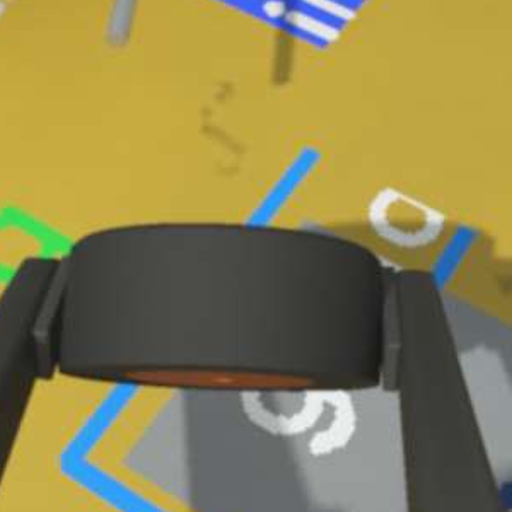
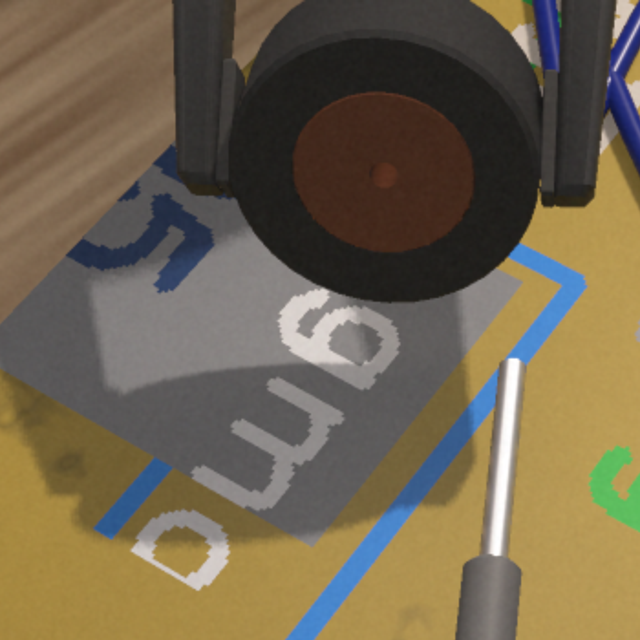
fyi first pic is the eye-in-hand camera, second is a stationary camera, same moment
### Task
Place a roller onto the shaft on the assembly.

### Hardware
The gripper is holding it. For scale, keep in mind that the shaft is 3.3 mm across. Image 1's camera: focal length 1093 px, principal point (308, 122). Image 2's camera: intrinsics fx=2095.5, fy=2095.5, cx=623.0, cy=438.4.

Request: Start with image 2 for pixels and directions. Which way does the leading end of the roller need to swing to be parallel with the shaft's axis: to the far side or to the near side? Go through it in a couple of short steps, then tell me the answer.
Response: Leading end at (383, 175)
10 mm back along its center line: (391, 137)
If it were straight, that would be at (392, 115)
The difference has a component of 18.2 px to the far side
At about 4.91 px/mm, that's 18.2 / 4.91 = 3.7 mm
Its back end leans asin(3.7 / 10) = 22° that way, so its leading end points to the near side
Answer: far side

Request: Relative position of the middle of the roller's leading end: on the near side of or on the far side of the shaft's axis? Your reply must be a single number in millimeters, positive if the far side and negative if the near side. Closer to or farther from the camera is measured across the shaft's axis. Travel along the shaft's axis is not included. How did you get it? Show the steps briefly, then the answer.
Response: Image 2: leading end at (383, 175), shaft at (512, 366)
Image 1: leading end at (227, 254), shaft at (116, 40)
Let g be the gap along the axis, d the offset away from image 2's camera, and s the offset to the right in image 2
s ≈ -18.5 mm
In image 2 it looks 22.7 mm out along the axis: 0.83 g - 0.55 d - 0.02 s = 22.7
In image 1 it looks 23.5 mm out along the axis: 0.74 g + 0.62 d + 0.26 s = 23.5
Solving: g = 31.9 mm, d = 7.6 mm
Answer: 7.6
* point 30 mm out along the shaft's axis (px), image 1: (75, 211)
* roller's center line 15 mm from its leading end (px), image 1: (220, 373)
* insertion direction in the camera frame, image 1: [0.06, -0.77, 0.63]
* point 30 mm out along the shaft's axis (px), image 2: (532, 167)
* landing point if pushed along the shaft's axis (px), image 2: (353, 381)
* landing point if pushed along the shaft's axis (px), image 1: (250, 72)

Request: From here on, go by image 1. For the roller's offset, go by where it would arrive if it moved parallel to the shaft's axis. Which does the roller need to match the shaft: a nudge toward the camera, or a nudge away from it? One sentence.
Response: It needs a nudge toward the camera.
